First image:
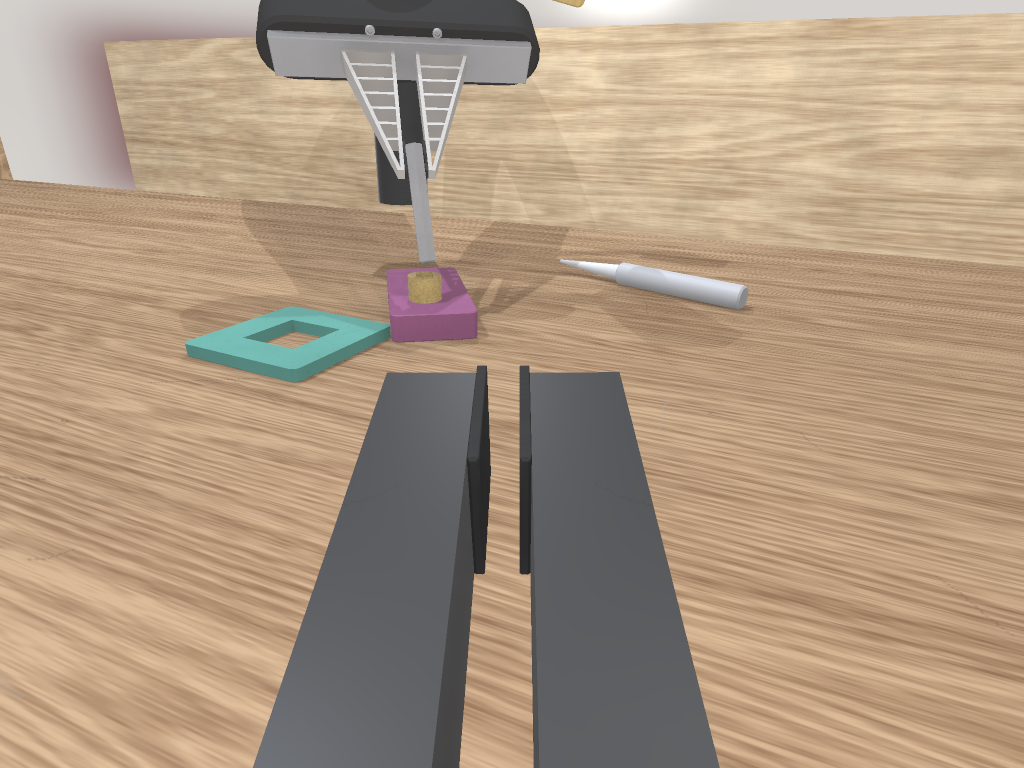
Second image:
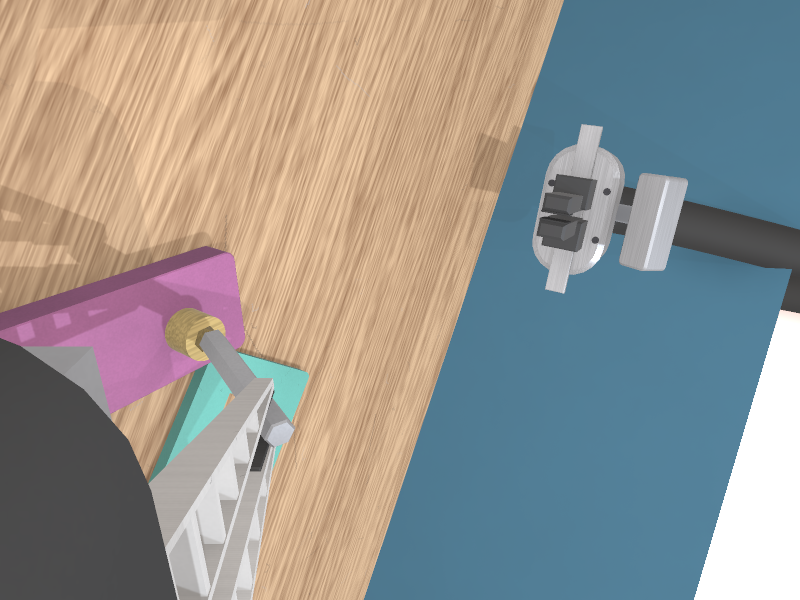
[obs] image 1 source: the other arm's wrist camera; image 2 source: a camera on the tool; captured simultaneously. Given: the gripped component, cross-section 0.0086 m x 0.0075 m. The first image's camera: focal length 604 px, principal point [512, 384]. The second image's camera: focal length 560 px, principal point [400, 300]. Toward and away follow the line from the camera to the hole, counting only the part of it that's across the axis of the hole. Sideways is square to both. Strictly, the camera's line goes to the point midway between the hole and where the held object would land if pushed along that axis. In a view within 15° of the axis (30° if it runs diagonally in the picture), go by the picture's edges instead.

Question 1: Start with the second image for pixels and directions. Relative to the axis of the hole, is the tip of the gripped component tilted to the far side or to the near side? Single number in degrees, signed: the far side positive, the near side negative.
12
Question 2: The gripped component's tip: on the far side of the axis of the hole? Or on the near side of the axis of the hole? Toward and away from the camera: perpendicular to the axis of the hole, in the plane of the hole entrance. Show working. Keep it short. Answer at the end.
The second image: tip at [212, 340], hole at [206, 338]
The first image: tip at [427, 262], hole at [424, 275]
Let g be the gap along the axis, d the offset away from the second image's camera, and s the offset downward in the second image
s ≈ -0.3 mm
In the second image it looks 1.9 mm out along the axis: 0.66 g + 0.75 d = 1.9
In the first image it looks 5.8 mm out along the axis: 0.97 g - 0.18 d + 0.15 s = 5.8
Solving: g = 5.6 mm, d = -2.4 mm
Final answer: near side
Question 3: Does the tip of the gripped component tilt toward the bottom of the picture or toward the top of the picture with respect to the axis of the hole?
up
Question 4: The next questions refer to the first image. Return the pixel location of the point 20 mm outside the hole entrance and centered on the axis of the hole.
[422, 231]
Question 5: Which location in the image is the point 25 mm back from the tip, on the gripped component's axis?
[421, 207]
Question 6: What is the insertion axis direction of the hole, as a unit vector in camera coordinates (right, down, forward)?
[-0.02, 0.91, 0.41]
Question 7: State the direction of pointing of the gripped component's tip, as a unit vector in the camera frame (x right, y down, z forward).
[0.11, 0.99, 0.10]
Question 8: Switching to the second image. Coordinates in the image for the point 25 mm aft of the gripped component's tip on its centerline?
[240, 379]
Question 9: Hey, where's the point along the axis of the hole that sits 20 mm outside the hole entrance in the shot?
[246, 356]
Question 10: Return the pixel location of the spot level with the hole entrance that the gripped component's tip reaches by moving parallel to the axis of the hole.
[201, 335]
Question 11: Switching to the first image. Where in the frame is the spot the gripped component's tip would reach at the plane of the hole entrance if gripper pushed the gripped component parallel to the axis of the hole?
[428, 274]
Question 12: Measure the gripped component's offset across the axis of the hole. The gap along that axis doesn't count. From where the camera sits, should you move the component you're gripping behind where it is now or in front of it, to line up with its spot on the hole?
In front
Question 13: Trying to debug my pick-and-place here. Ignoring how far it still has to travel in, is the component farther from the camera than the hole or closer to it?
Farther
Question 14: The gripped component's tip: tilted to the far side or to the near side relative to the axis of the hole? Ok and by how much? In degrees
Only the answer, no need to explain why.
19° to the near side
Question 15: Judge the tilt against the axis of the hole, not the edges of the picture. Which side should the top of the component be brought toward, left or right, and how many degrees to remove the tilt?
Right, 5°
